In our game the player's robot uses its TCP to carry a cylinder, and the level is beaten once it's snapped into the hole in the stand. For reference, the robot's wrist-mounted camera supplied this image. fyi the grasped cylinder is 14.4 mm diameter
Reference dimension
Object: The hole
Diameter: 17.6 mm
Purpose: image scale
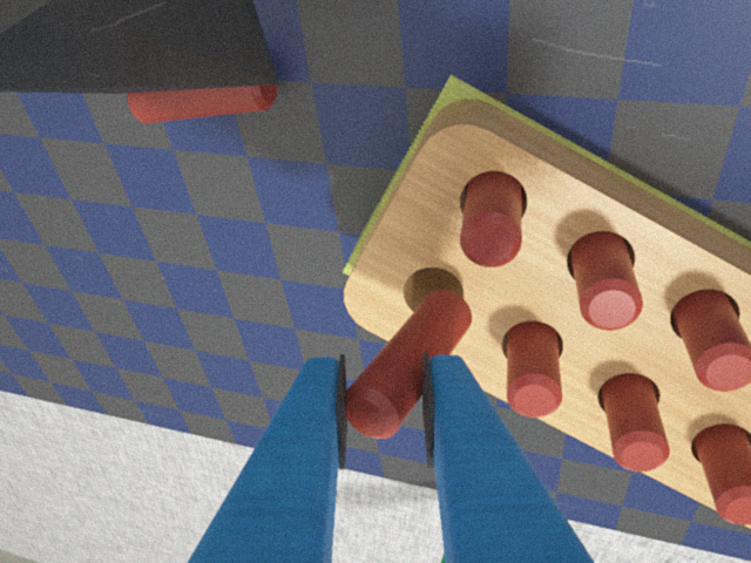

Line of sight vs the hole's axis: 31°

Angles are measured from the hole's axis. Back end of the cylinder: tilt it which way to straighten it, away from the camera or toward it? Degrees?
Toward the camera, 3°
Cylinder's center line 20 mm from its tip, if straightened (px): (443, 350)
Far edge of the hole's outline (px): (429, 319)
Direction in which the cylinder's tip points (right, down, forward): [0.46, -0.45, 0.76]
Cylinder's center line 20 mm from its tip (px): (420, 347)
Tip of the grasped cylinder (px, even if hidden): (450, 309)
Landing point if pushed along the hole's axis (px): (452, 294)

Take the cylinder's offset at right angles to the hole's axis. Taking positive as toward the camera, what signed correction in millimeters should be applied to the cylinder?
-1 mm

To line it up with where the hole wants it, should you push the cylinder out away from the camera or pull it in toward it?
Push out

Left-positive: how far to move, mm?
5 mm

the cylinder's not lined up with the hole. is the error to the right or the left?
to the right
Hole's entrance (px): (433, 294)
